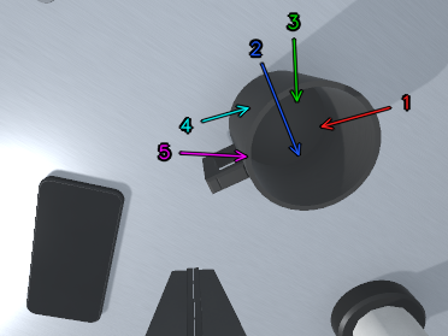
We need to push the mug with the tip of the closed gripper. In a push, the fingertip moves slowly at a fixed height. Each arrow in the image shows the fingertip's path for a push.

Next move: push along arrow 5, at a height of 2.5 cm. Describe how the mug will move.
It slides, and turns counterclockwise by about 25° (seen from above).

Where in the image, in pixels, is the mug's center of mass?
(282, 134)

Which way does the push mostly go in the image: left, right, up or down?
right

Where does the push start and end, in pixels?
From (180, 153) to (245, 156)
